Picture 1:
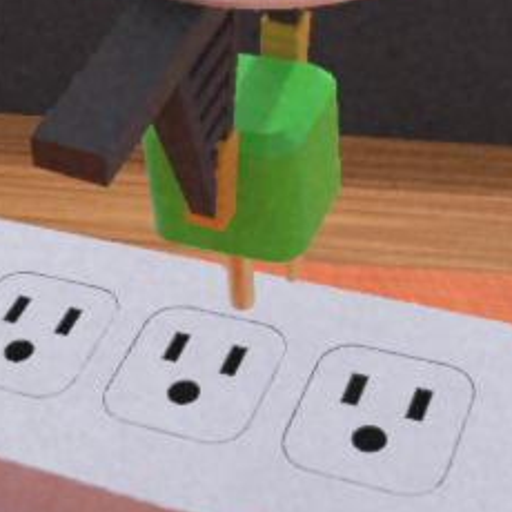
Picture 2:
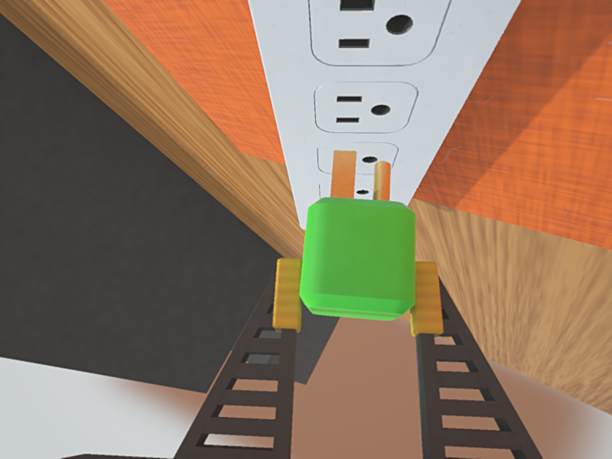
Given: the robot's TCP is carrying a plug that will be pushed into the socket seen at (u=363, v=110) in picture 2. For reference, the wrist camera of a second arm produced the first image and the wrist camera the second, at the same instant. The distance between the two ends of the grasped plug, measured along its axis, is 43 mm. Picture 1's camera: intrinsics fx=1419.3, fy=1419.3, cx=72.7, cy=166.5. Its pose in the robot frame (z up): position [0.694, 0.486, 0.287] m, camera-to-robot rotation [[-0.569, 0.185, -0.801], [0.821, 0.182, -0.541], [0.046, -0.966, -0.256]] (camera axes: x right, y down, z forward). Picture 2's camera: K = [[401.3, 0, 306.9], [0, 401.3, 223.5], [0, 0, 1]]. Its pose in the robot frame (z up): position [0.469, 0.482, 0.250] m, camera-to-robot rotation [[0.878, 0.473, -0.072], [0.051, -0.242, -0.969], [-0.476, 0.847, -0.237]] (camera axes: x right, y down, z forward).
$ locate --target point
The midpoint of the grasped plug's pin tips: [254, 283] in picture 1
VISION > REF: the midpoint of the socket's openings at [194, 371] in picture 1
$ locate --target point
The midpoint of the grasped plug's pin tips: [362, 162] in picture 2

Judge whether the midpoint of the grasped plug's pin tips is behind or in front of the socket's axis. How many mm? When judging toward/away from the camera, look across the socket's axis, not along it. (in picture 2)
in front, 14.9 mm
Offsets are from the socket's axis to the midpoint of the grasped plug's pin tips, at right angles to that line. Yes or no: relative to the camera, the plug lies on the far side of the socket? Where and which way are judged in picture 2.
No
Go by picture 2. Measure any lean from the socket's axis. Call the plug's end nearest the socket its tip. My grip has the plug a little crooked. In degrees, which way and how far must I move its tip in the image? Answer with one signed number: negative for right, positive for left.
3°
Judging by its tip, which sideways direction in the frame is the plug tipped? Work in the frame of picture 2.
Right
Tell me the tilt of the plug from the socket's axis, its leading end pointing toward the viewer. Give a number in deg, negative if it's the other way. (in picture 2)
0
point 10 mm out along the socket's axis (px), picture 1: [189, 336]
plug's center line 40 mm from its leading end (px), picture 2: [354, 301]
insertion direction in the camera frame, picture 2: [0.04, -0.96, 0.29]
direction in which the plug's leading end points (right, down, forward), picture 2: [0.09, -0.95, 0.29]
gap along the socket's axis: 27.0 mm
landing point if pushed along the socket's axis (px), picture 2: [361, 83]
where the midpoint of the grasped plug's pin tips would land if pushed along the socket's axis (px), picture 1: [266, 381]
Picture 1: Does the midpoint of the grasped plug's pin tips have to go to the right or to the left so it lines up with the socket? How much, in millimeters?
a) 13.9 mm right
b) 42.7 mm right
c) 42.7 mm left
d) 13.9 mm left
d
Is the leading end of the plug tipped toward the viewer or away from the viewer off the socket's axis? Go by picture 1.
toward
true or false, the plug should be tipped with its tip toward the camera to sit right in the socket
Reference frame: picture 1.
false
